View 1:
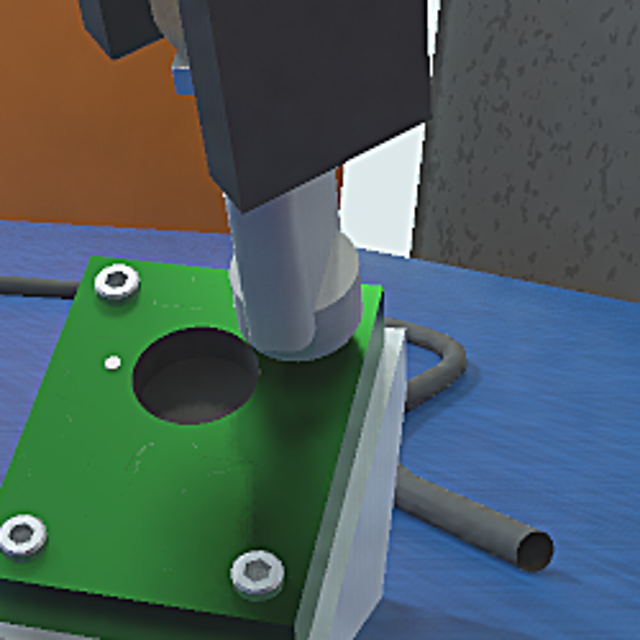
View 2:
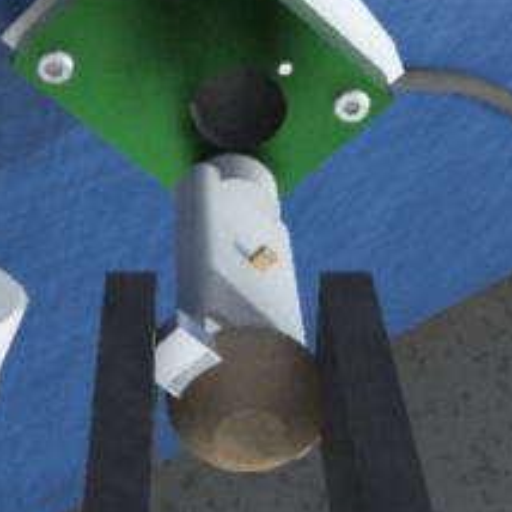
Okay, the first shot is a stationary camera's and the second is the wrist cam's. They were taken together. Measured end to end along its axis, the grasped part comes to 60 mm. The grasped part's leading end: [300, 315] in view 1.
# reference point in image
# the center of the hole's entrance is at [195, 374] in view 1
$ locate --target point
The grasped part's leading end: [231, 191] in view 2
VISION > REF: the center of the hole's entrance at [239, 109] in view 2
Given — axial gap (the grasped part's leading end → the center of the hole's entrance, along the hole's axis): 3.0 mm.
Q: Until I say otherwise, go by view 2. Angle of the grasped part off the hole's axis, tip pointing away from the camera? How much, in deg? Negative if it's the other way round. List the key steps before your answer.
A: Tip at [231, 191]
50 mm back along its center line: [246, 386]
If it were straight, that would be at [243, 395]
The difference has a component of 9.1 px toward the camera
At about 5.54 px/mm, that's 9.1 / 5.54 = 1.6 mm
Its tail end leans asin(1.6 / 50) = 2° that way, so its tip points away from the camera
Final answer: 2
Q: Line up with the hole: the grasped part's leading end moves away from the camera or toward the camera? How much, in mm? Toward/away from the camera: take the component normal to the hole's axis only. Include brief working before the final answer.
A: View 2: tip at [231, 191], hole at [239, 109]
View 1: tip at [300, 315], hole at [195, 374]
Let g be the gap along the axis, d the offset away from view 2's camera, and s the offset to the right in view 2
s ≈ -2.6 mm
In view 2 it looks 14.4 mm out along the axis: 0.5 g + 0.87 d + 0.01 s = 14.4
In view 1 it looks 14.5 mm across the axis (right is positive): 0.9 d - 0.44 s = 14.5
Solving: g = 3.0 mm, d = 14.8 mm
Final answer: Toward, 14.8 mm
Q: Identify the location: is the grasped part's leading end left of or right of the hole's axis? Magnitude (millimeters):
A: Left, 2.6 mm
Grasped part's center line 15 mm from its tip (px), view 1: [289, 233]
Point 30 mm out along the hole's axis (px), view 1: [167, 206]
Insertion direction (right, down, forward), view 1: [0.16, 0.59, 0.79]
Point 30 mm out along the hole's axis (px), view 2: [248, 208]
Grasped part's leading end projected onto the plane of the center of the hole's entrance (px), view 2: [230, 182]
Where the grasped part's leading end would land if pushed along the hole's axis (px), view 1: [301, 331]
